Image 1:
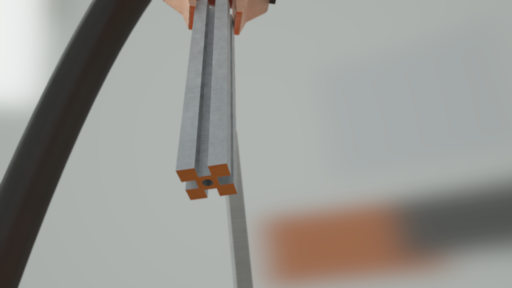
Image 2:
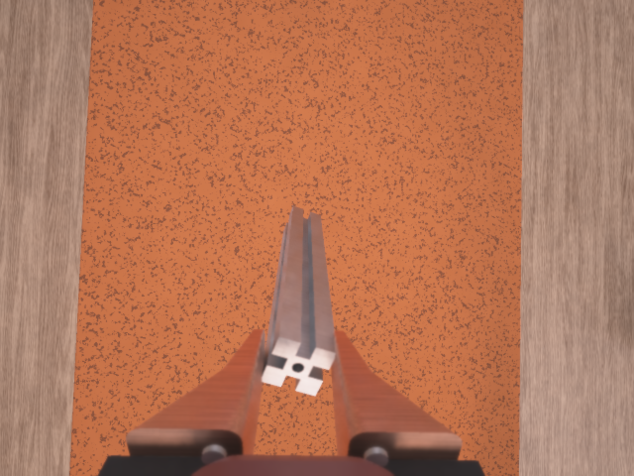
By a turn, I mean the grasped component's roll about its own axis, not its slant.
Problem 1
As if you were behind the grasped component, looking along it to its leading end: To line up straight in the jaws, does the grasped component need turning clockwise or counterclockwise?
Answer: Counterclockwise

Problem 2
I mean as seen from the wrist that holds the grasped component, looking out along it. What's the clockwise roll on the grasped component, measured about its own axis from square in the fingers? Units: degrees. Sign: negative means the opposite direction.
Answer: +18.6
